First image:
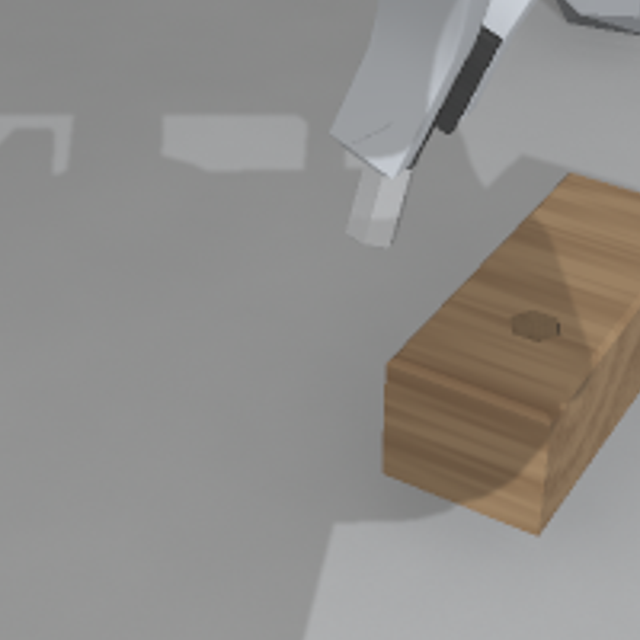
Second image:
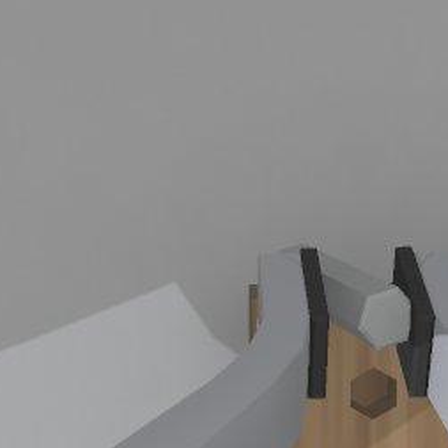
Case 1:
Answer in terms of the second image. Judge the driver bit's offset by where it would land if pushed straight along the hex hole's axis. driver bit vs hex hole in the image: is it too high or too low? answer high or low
high
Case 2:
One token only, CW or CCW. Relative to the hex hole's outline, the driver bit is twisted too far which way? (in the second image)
CW
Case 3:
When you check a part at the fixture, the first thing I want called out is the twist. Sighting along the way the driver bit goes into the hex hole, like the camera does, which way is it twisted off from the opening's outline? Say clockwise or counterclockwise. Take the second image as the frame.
clockwise
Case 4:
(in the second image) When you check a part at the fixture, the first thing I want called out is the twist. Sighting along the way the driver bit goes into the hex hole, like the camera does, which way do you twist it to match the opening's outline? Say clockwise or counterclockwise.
counterclockwise
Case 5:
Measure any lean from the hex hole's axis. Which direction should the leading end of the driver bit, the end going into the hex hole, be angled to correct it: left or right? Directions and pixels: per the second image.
right
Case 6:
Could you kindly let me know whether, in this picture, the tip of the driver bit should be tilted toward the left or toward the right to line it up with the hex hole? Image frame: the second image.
The tip should be tilted toward the right.
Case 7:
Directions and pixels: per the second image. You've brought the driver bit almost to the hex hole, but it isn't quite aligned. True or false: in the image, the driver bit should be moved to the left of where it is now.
False
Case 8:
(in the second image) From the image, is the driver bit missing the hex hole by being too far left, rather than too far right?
Yes
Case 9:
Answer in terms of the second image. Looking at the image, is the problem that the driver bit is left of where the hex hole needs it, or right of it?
It's left of it.
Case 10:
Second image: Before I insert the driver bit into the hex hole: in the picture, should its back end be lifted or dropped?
Lifted
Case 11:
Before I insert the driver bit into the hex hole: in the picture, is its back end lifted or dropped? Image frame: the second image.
Dropped
